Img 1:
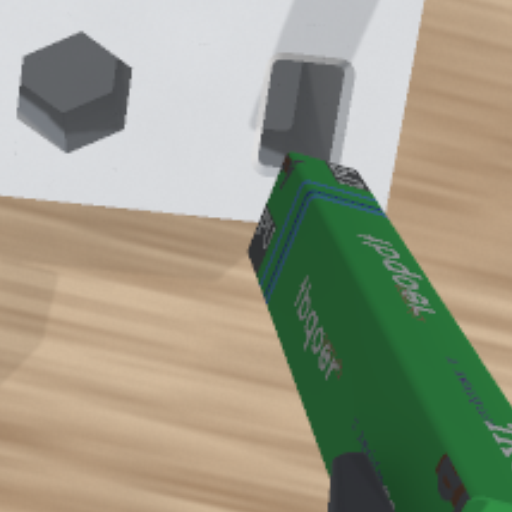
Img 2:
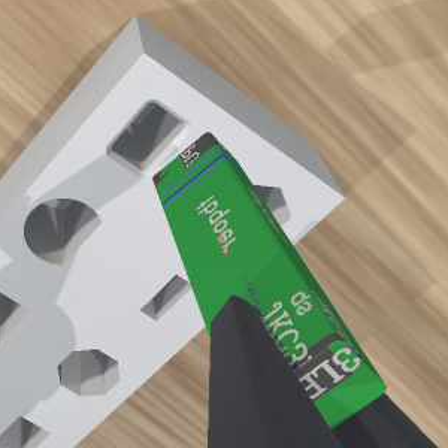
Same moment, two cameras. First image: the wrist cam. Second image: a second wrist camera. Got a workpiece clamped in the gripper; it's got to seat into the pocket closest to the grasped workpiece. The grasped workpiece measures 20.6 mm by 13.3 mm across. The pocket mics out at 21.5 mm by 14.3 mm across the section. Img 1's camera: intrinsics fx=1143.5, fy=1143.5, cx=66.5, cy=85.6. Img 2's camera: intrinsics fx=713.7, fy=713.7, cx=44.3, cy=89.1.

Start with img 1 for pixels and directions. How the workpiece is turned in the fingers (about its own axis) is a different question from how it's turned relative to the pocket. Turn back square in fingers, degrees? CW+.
-17°
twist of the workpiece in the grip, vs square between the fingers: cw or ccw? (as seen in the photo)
cw
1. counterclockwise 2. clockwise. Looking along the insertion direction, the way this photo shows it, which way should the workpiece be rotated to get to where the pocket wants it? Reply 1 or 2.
1
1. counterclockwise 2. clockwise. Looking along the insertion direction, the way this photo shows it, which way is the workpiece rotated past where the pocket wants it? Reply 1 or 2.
2
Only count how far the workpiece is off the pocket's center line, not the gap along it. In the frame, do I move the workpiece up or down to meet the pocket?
up
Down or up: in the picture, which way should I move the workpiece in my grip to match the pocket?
up
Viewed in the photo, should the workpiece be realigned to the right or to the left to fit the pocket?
Right
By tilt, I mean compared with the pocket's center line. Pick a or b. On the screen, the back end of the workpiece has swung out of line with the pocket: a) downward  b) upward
a
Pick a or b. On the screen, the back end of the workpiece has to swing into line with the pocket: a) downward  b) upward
b
